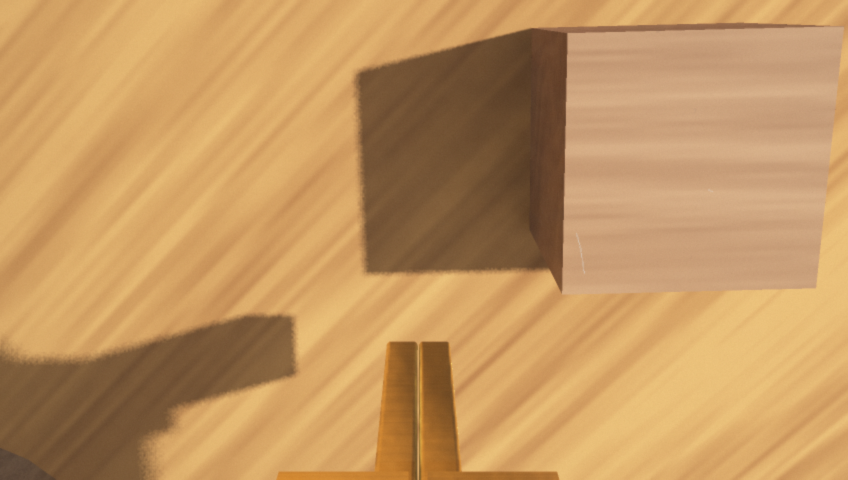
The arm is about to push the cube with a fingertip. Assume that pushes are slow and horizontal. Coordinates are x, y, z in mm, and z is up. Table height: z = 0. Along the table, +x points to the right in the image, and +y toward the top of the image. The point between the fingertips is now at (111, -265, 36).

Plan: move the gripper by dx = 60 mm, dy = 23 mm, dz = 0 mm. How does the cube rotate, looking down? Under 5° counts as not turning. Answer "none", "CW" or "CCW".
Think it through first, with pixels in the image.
The push goes from (418, 377) to (787, 244).
In the image, it goes mostly right.
The center of mass is at (660, 145). Projected to the push's height, it's at (687, 160).
The push's line passes below the center of mass.
Pushing right, below the center of mass, turns it counterclockwise.
Answer: CCW

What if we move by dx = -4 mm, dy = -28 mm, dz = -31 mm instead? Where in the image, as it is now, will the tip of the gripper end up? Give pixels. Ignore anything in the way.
(400, 437)
